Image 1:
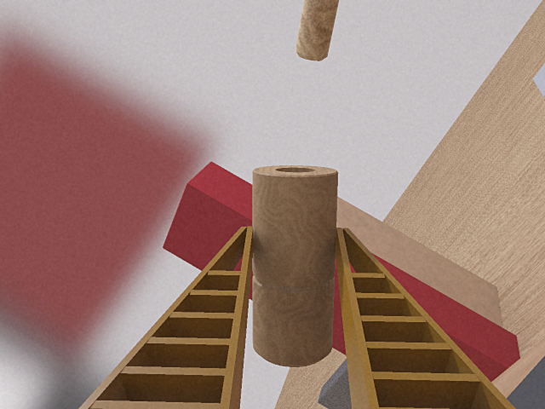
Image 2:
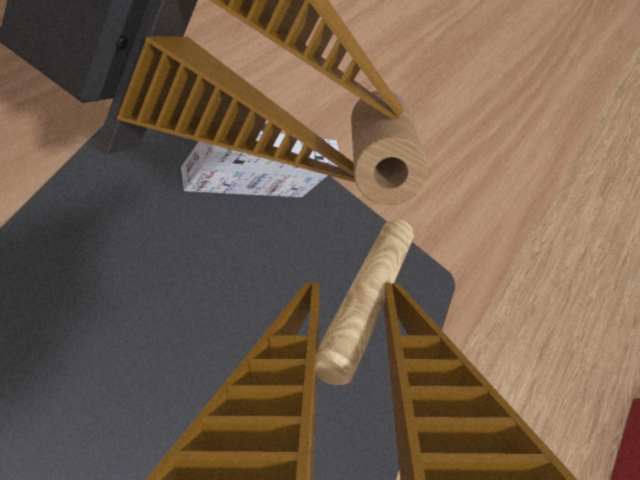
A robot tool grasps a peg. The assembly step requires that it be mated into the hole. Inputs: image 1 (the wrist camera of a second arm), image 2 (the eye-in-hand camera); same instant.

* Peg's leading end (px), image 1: (310, 58)
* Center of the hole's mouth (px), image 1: (295, 169)
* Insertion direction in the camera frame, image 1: [-0.01, 0.98, 0.19]
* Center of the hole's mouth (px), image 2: (391, 173)
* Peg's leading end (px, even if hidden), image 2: (398, 231)
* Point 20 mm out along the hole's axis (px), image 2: (396, 201)
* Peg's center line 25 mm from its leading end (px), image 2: (374, 280)
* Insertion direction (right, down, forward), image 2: [0.03, -0.52, 0.85]
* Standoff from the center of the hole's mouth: 29.8 mm
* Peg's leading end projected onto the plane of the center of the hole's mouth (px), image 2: (390, 184)
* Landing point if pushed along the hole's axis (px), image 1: (307, 169)
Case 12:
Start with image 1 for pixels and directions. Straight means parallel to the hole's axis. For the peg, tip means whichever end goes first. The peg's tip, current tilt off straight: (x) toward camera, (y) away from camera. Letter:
y
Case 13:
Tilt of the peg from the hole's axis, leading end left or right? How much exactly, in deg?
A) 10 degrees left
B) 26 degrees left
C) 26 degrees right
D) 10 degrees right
A
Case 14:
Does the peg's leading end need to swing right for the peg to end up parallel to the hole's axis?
Yes
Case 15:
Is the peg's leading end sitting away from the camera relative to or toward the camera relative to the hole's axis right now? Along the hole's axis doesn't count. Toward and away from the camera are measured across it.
Away
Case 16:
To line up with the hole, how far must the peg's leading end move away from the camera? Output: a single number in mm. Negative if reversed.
-2.1
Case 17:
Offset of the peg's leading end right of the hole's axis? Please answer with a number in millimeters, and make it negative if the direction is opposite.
3.5
